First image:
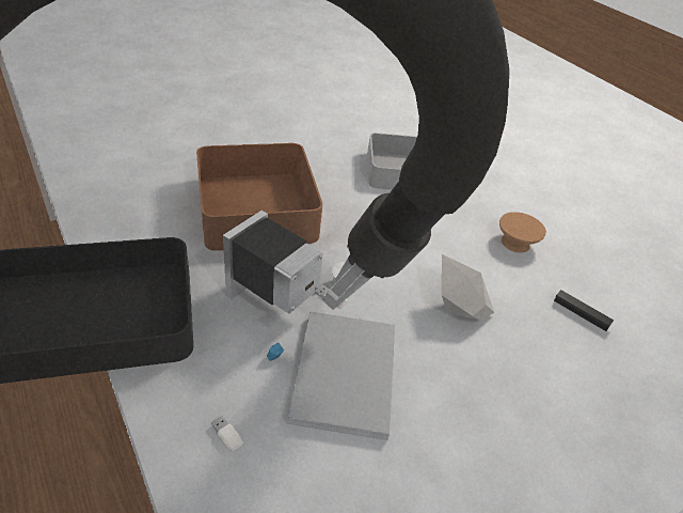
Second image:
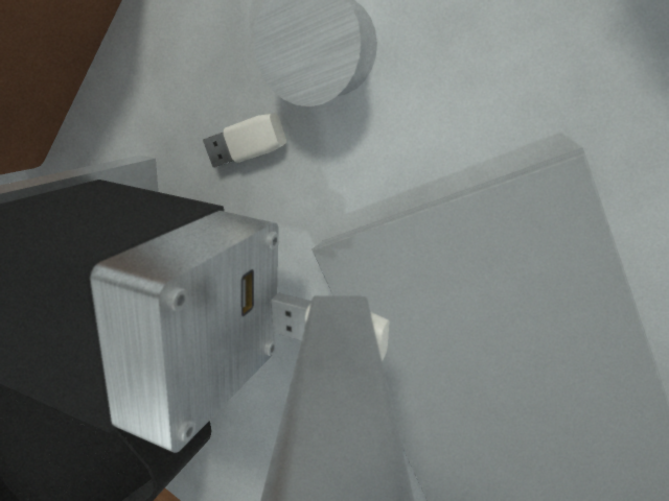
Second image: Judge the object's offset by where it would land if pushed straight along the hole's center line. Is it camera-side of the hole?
Yes.
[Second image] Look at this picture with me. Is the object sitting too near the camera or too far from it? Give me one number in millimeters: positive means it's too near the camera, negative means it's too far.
+3.2 mm
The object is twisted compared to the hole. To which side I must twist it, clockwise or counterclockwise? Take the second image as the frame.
Clockwise
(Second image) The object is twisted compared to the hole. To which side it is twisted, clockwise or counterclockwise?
Counterclockwise
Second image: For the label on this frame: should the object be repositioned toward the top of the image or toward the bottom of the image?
Top
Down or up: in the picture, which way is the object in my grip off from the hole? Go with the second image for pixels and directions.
down
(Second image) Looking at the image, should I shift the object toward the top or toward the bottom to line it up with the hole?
Shift it toward the top of the image.
